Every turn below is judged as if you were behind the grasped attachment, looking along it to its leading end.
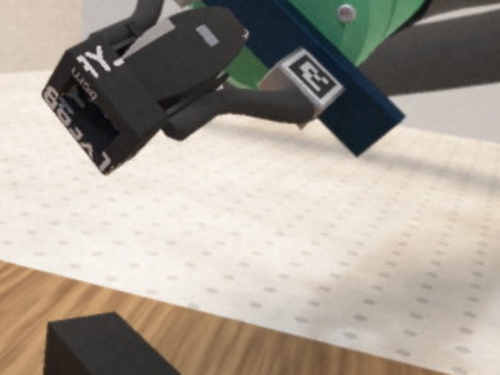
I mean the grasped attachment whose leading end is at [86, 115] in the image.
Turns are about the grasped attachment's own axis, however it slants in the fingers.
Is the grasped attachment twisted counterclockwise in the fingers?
yes
